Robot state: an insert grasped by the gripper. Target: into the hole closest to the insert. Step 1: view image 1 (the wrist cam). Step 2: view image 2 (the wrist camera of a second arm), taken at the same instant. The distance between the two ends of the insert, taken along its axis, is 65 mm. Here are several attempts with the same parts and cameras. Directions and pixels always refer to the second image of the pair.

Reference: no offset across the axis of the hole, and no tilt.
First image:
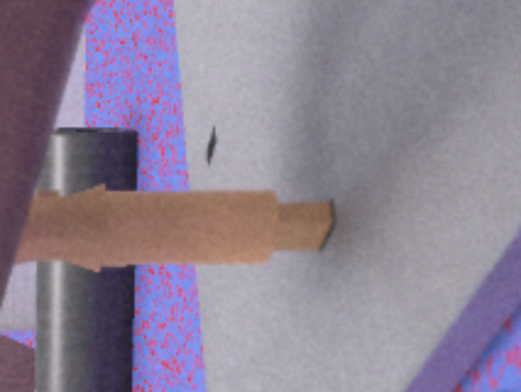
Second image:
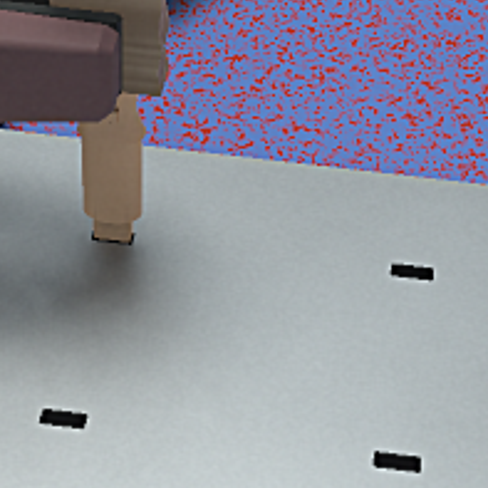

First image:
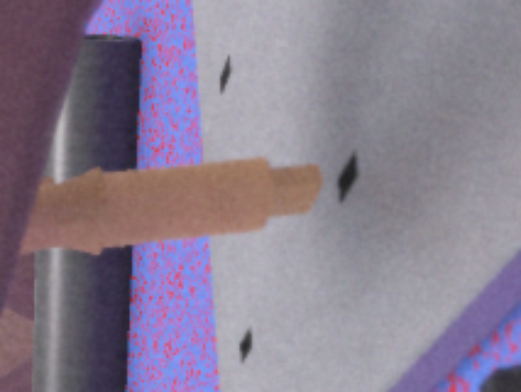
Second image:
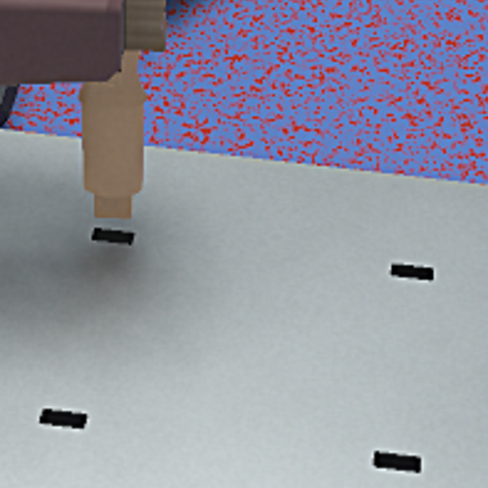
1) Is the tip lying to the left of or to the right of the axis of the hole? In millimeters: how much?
Right, 0.1 mm
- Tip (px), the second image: (113, 214)

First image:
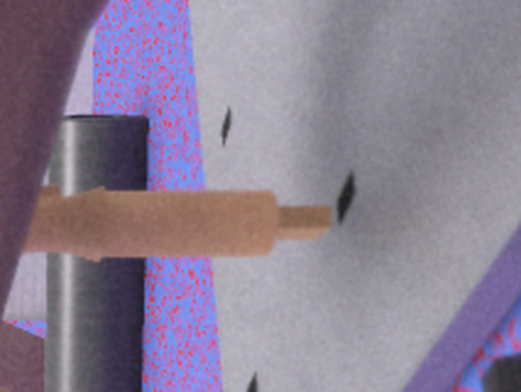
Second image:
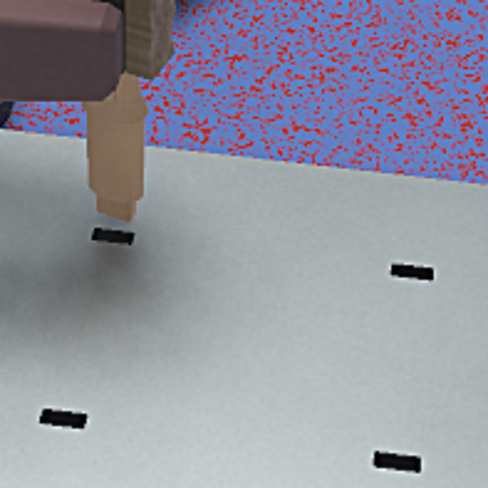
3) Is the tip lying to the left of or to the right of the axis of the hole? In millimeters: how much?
Right, 0.5 mm
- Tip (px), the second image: (116, 213)
